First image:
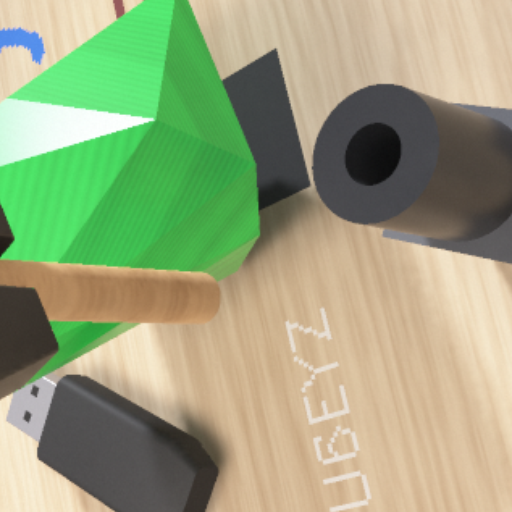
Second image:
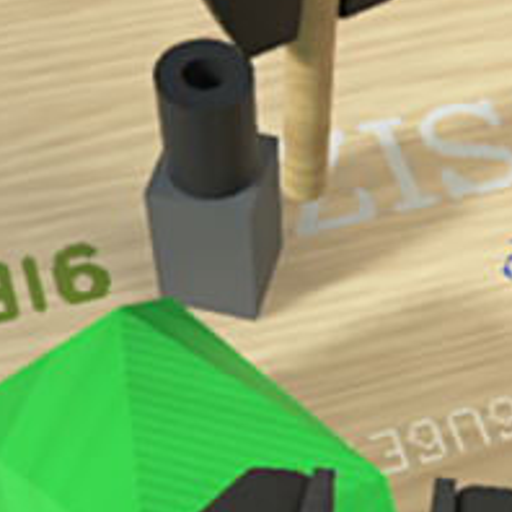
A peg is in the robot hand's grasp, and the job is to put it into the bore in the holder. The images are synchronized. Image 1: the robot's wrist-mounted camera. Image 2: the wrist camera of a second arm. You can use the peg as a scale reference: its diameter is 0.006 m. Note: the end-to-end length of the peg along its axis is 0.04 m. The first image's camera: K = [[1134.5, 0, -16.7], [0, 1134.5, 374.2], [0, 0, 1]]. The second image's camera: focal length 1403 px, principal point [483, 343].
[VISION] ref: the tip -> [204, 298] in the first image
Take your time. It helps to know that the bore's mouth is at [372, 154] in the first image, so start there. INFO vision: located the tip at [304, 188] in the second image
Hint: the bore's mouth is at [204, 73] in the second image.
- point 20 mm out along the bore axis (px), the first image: [254, 122]
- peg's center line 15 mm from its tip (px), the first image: [114, 294]
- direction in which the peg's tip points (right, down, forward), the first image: [0.77, -0.01, 0.63]
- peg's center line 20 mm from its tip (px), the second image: [308, 85]
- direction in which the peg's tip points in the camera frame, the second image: [-0.13, 0.54, 0.83]
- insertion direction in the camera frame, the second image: [-0.10, 0.56, 0.82]
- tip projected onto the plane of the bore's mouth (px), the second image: [304, 189]
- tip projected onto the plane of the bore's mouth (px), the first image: [205, 298]
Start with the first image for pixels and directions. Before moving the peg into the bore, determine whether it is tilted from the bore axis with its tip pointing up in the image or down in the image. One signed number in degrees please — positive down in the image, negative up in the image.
-2
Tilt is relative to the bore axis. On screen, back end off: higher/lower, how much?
Lower, 2°
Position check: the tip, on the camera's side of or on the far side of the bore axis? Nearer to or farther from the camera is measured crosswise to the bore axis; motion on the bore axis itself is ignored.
far side
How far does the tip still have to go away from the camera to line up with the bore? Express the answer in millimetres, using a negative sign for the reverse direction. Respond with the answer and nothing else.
-17.4
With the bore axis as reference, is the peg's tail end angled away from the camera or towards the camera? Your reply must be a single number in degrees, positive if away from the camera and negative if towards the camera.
+1
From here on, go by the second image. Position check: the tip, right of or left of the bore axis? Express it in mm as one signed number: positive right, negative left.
+12.8
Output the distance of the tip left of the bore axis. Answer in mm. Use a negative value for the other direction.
-12.8
